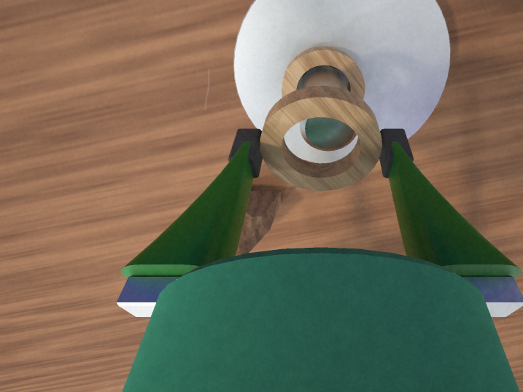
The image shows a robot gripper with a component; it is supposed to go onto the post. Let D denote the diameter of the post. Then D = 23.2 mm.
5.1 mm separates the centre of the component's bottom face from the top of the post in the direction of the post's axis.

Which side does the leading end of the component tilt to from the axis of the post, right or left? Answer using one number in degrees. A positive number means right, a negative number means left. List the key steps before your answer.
Leading end at x=320, y=136
10 mm back along its center line: x=320, y=154
If it were straight, that would be at x=322, y=151
The difference has a component of 2.2 px left
At about 2.99 px/mm, that's 2.2 / 2.99 = 0.7 mm
Its back end leans asin(0.7 / 10) = 4° that way, so its leading end points right
Answer: 4
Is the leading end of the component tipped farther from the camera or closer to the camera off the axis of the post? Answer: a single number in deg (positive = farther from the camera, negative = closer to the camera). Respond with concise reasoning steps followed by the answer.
Leading end at x=320, y=136
10 mm back along its center line: x=320, y=154
If it were straight, that would be at x=322, y=151
The difference has a component of 3.0 px farther from the camera
At about 2.49 px/mm, that's 3.0 / 2.49 = 1.2 mm
Its back end leans asin(1.2 / 10) = 7° that way, so its leading end points closer to the camera
Answer: -7
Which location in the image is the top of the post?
x=330, y=128
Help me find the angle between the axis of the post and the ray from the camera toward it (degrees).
30°
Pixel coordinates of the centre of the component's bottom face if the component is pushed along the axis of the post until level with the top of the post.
x=320, y=129
